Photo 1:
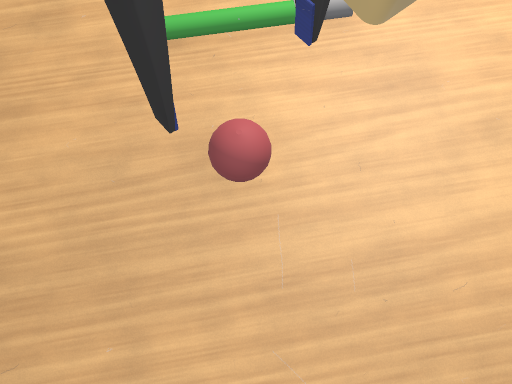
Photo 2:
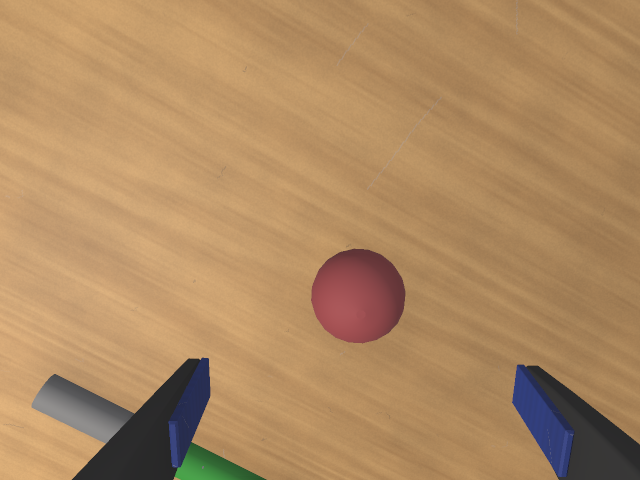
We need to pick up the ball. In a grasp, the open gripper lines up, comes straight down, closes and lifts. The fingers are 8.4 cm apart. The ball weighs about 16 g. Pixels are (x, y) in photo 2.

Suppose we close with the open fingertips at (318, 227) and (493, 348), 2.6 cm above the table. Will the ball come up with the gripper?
No
